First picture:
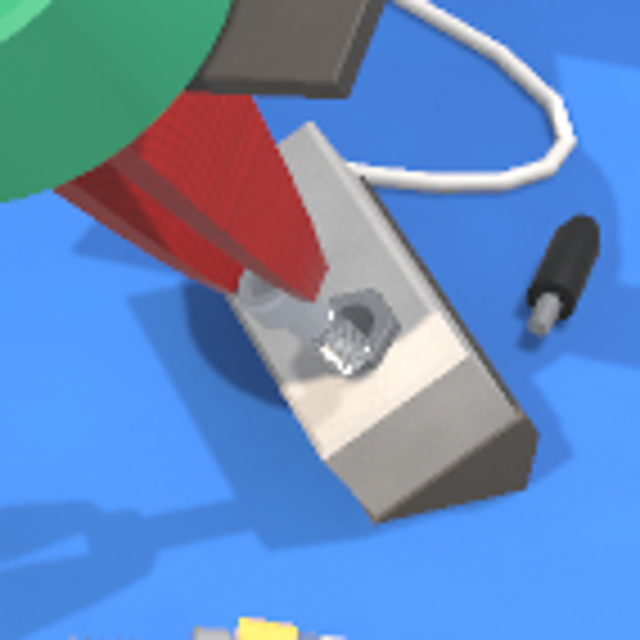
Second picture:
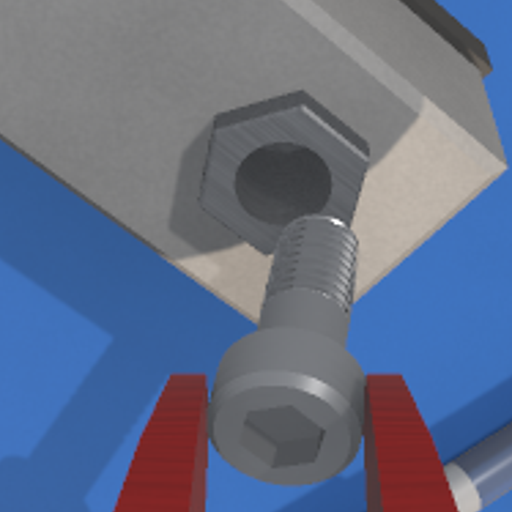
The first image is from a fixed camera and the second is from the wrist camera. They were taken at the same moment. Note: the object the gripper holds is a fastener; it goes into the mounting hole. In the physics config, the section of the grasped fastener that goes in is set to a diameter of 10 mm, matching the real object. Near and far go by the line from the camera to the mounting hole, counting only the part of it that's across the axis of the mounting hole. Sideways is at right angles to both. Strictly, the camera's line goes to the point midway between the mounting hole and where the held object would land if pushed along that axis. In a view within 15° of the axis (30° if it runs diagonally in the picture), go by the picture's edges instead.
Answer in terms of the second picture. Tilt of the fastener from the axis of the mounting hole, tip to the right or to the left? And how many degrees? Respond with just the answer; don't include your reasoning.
right, 8°
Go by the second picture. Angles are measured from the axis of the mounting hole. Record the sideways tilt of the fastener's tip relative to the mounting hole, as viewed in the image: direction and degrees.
Right, 8°
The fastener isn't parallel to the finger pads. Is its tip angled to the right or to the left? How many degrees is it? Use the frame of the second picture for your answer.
right, 8°
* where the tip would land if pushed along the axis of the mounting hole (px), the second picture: (318, 238)
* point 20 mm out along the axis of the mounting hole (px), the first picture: (309, 279)
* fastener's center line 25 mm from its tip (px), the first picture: (286, 297)
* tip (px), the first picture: (351, 355)
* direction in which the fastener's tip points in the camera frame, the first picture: [0.57, 0.49, 0.66]
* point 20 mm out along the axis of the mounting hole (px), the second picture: (282, 285)
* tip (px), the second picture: (319, 246)
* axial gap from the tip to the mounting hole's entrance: 2 mm
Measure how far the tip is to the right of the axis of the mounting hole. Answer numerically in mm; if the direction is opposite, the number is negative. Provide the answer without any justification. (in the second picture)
4
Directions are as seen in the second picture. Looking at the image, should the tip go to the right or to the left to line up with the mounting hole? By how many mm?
left, 4 mm
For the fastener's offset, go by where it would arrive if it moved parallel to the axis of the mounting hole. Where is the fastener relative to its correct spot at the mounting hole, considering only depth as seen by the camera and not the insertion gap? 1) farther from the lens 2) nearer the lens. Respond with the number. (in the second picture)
1
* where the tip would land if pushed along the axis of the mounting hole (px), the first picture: (355, 359)
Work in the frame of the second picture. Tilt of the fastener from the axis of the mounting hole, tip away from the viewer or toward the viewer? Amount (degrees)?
toward, 1°
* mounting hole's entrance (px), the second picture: (283, 184)
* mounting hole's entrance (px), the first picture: (349, 327)
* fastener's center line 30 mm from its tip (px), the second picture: (285, 418)
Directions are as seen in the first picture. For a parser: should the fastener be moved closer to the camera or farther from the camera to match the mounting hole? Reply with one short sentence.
It should be moved farther from the camera.
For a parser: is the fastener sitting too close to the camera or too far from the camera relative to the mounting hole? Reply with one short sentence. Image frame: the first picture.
It is too close to the camera.
